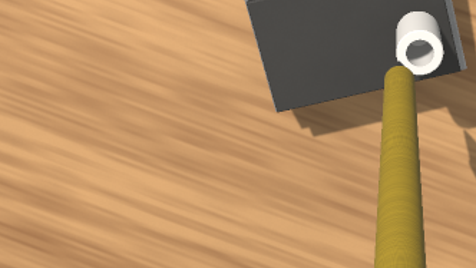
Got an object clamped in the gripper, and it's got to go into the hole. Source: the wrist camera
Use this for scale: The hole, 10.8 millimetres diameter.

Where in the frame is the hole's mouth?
(419, 53)
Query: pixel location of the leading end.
(399, 62)
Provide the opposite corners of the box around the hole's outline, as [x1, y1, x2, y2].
[405, 39, 434, 66]
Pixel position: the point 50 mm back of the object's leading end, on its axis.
(399, 122)
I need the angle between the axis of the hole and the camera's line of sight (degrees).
20°
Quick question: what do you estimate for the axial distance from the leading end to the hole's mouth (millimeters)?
10.8 mm
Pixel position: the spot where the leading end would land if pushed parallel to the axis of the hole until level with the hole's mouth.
(399, 52)
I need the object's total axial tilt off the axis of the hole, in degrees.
0°
